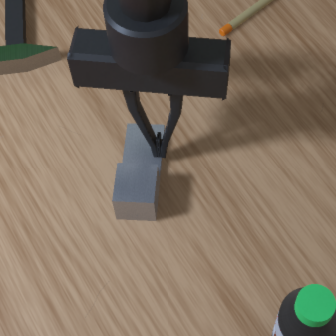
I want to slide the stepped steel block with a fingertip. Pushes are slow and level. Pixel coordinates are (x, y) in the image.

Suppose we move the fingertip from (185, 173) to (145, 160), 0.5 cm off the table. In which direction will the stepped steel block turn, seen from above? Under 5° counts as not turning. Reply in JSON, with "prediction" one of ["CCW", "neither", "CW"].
{"prediction": "CCW"}
